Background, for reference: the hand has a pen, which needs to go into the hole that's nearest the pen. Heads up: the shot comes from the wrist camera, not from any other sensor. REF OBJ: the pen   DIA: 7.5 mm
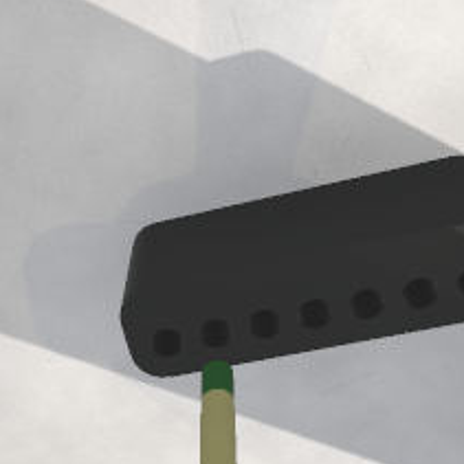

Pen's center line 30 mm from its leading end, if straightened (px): (218, 451)
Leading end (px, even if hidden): (217, 371)
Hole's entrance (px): (215, 333)
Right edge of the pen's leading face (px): (229, 371)
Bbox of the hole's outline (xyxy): [199, 319, 231, 347]
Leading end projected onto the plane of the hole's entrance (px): (217, 342)
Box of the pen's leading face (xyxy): [205, 362, 228, 381]
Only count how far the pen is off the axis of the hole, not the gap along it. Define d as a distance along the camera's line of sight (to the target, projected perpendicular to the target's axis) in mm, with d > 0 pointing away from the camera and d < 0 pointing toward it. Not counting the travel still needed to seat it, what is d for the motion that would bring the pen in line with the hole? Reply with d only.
-2.6
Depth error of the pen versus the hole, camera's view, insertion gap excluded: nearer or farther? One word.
farther
